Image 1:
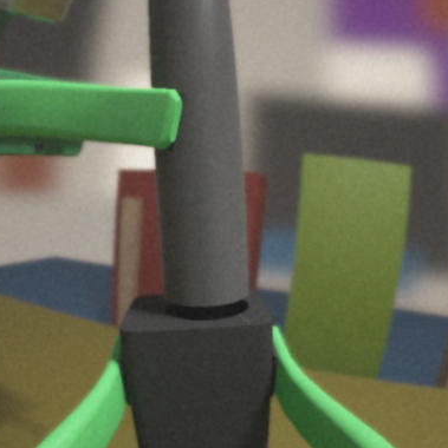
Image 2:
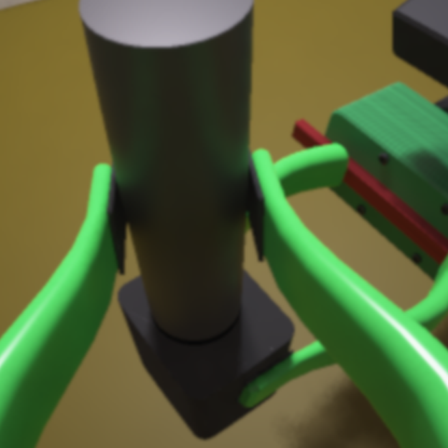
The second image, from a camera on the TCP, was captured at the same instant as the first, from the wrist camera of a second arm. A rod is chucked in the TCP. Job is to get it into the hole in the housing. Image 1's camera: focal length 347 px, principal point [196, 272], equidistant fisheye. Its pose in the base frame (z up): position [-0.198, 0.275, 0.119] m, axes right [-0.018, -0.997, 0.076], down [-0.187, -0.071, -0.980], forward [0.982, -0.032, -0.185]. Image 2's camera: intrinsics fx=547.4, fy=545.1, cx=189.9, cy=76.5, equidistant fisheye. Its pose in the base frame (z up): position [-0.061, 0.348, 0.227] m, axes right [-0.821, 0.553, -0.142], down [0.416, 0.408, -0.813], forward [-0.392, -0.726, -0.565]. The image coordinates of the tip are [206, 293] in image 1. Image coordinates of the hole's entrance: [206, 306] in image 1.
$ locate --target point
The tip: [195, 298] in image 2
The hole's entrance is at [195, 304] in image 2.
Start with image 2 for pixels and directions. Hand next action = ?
It's lined up and straight, so push it straight in.
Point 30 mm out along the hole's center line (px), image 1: [201, 210]
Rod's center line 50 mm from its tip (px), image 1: [196, 131]
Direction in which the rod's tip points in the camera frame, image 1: [0.06, 0.98, 0.21]
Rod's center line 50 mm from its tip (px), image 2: [184, 194]
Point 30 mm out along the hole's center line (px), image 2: [190, 252]
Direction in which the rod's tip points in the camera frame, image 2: [0.05, 0.76, 0.65]
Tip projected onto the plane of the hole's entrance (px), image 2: [195, 304]
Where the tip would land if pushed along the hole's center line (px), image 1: [206, 306]
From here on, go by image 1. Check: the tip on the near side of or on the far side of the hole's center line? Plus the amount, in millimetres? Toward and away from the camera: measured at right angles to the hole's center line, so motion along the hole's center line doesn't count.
0.0 mm
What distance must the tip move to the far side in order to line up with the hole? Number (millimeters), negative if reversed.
0.0
